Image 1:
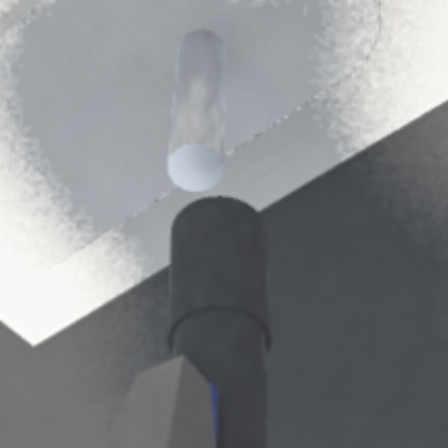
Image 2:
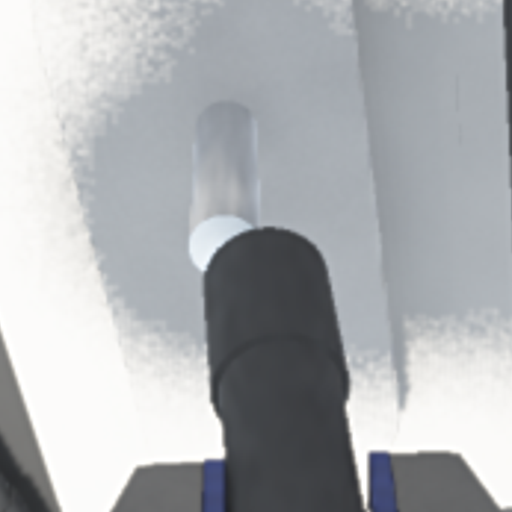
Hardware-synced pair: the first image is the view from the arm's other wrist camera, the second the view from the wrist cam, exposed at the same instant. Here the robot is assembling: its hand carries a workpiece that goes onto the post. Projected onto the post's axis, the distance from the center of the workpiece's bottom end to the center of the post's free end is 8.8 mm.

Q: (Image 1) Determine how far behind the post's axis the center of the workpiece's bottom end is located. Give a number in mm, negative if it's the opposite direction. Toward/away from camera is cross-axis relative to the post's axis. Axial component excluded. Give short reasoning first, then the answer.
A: Image 1: leading end at (218, 232), post at (195, 168)
Image 2: leading end at (265, 281), post at (224, 247)
Let g be the gap along the axis, d the offset away from image 1's camera, and s the offset to the right in image 1
s ≈ 3.1 mm
In image 1 it looks 7.1 mm out along the axis: 0.58 g + 0.81 d - 0.02 s = 7.1
In image 2 it looks 3.8 mm across the axis (right is positive): 0.87 d + 0.49 s = 3.8
Solving: g = 8.7 mm, d = 2.6 mm
Answer: 2.6

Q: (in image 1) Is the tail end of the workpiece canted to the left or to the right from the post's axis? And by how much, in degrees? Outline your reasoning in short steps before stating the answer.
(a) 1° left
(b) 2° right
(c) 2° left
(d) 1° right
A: Leading end at (218, 232)
30 mm back along its center line: (220, 434)
If it were straight, that would be at (212, 426)
The difference has a component of 8.1 px to the right
At about 9.77 px/mm, that's 8.1 / 9.77 = 0.8 mm
Its tail end leans asin(0.8 / 30) = 2° that way, so its leading end points to the left
Answer: b

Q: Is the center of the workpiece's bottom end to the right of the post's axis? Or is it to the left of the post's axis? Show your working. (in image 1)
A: Leading end at (218, 232), post at (195, 168)
Gap along the axis ≈ 8.8 mm
Pushed straight on, it lands at (219, 186)
Its miss has a component of 25.2 px to the right
Scale that way ≈ 8.02 px/mm
Offset = 25.2 / 8.02 = 3.1 mm
Answer: right

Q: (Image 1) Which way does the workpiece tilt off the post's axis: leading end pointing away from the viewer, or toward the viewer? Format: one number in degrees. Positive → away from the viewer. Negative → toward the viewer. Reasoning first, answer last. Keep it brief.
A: Leading end at (218, 232)
30 mm back along its center line: (220, 434)
If it were straight, that would be at (212, 426)
The difference has a component of 8.2 px away from the viewer
At about 6.15 px/mm, that's 8.2 / 6.15 = 1.3 mm
Its tail end leans asin(1.3 / 30) = 2° that way, so its leading end points toward the viewer
Answer: -2

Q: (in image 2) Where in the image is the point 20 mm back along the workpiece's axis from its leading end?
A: (282, 410)

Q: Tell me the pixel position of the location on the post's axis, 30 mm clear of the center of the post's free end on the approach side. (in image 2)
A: (222, 435)

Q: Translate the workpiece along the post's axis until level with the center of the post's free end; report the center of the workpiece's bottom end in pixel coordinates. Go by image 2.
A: (263, 233)

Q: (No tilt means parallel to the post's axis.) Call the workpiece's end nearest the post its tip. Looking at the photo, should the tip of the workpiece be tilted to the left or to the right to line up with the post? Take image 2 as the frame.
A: To the right.

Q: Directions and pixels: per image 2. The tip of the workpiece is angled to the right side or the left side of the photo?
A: It is angled to the left side.
